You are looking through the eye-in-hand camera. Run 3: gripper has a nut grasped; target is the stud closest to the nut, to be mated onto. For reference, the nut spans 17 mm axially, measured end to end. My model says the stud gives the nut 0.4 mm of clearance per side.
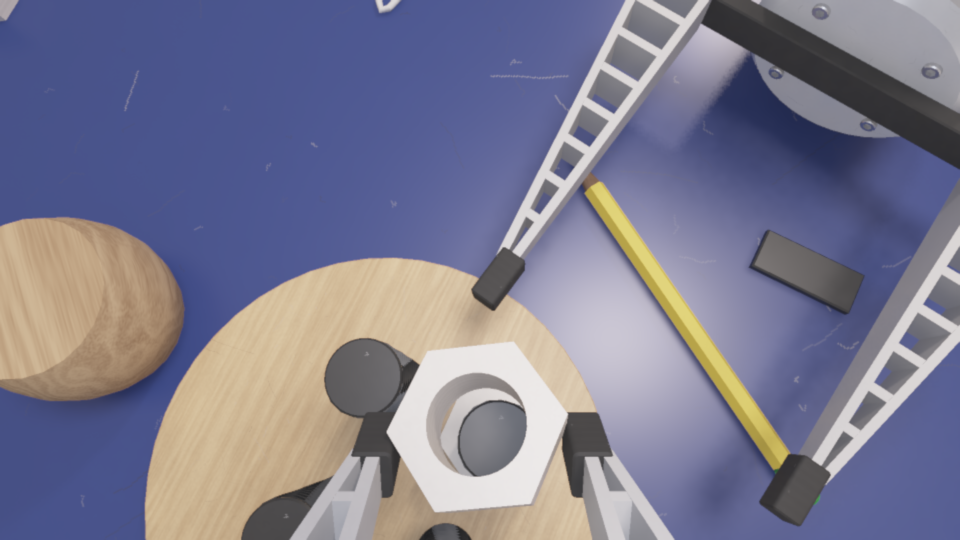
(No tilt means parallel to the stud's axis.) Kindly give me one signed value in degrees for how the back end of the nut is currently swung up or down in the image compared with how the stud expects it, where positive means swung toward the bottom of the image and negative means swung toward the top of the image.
-9°

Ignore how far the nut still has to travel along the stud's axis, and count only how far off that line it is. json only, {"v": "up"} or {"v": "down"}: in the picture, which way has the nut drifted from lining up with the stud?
{"v": "up"}

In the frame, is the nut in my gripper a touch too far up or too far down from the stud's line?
up

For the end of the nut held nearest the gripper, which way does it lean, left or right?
left

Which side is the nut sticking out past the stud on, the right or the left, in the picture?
left

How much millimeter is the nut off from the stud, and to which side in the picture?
2.9 mm to the left

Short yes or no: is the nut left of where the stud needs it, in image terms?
Yes
